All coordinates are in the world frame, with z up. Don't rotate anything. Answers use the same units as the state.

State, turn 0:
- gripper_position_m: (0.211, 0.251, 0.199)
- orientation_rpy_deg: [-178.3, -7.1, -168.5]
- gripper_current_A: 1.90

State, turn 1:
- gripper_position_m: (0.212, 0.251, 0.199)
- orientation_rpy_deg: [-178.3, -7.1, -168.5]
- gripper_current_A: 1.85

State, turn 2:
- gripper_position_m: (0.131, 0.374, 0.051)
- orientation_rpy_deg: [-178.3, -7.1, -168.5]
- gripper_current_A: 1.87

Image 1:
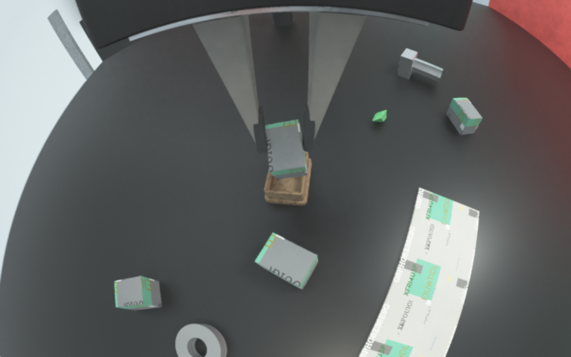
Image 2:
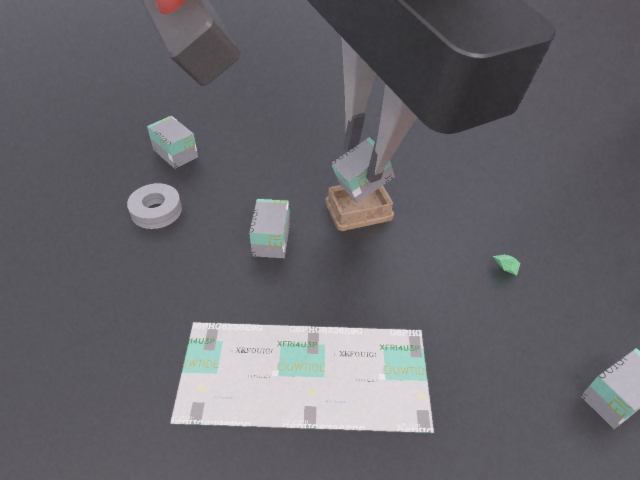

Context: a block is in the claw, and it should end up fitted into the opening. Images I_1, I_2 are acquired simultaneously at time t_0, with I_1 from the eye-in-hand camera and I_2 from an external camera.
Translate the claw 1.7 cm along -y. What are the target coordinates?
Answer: (0.131, 0.357, 0.051)
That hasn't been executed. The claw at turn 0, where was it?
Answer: (0.211, 0.251, 0.199)
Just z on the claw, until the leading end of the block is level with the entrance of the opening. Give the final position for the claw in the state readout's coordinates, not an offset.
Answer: (0.131, 0.374, 0.033)
